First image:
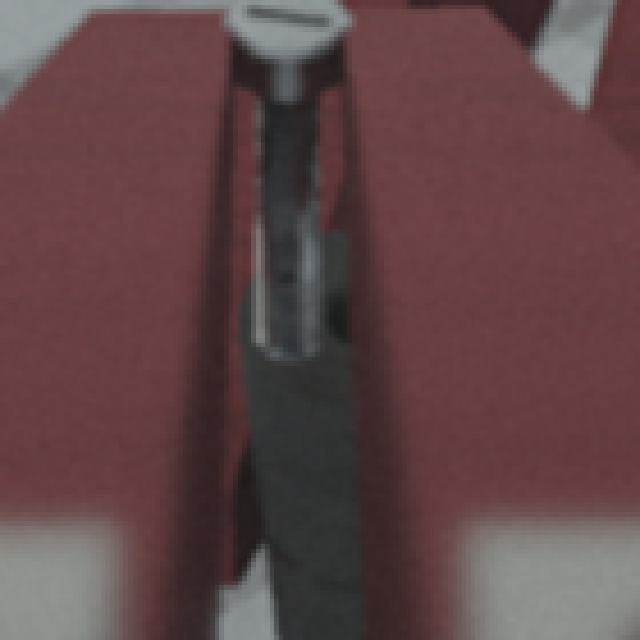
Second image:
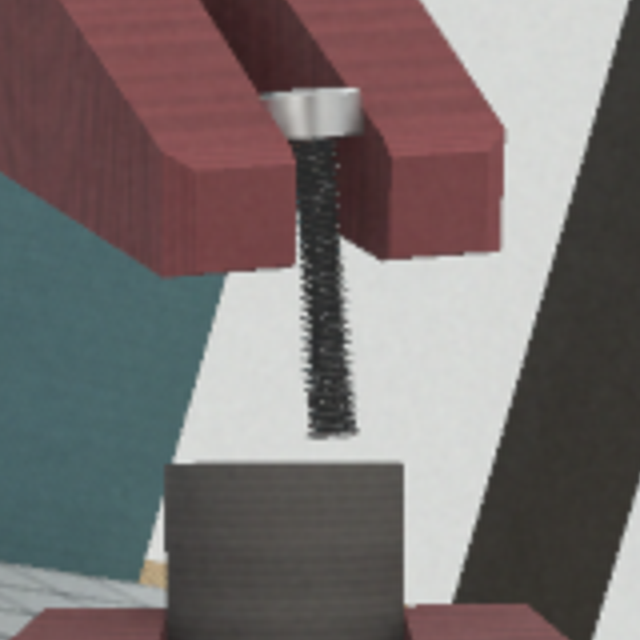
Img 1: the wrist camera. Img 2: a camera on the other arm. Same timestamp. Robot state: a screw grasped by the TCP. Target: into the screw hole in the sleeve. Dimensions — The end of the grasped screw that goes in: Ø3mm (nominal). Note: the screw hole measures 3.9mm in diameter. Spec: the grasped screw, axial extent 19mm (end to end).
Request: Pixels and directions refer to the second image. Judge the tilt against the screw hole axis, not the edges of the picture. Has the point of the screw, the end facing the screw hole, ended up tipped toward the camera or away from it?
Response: Away from it
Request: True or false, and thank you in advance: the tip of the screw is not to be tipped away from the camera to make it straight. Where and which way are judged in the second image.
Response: True
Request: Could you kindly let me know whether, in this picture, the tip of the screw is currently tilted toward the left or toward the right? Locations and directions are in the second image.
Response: The tip is tilted toward the right.
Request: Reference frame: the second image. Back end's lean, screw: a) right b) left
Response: b
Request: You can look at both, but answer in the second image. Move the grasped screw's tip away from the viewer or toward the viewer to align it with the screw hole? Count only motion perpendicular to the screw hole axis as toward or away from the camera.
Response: toward
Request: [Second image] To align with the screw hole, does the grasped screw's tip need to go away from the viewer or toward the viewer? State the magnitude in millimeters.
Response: toward, 4 mm
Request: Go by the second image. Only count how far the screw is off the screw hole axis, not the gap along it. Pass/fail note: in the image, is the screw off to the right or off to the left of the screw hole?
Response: Off to the right
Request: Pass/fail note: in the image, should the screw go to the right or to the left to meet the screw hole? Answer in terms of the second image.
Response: To the left
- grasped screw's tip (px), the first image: (289, 341)
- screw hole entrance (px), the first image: (364, 312)
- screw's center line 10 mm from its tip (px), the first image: (288, 171)
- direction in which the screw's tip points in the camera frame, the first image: [0.01, 0.89, 0.45]
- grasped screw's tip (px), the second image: (333, 436)
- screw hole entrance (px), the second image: (283, 462)
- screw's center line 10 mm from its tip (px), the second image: (320, 251)
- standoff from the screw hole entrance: 1 mm
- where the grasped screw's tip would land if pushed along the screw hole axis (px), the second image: (333, 461)
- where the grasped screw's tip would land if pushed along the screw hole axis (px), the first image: (292, 362)
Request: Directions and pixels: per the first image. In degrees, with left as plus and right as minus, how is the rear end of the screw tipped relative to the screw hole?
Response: -5°
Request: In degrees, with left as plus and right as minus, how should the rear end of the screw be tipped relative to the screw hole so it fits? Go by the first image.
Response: +5°
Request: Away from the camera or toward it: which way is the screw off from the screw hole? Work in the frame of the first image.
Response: toward
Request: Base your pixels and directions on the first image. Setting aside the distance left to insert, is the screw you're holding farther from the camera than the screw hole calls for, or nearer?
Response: Nearer
